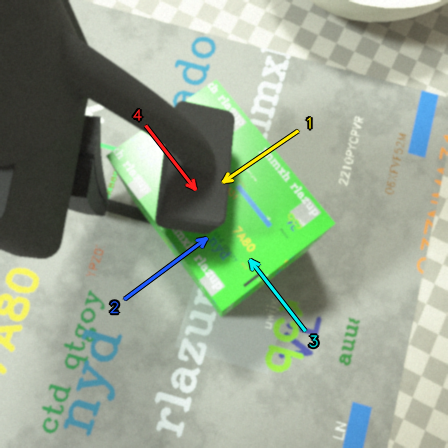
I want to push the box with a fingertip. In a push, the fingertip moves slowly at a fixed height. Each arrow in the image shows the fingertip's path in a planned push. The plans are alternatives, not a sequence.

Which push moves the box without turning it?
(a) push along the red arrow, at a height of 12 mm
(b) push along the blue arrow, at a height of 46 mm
(a)

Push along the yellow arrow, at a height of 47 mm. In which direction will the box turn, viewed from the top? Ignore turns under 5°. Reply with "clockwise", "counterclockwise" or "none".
counterclockwise
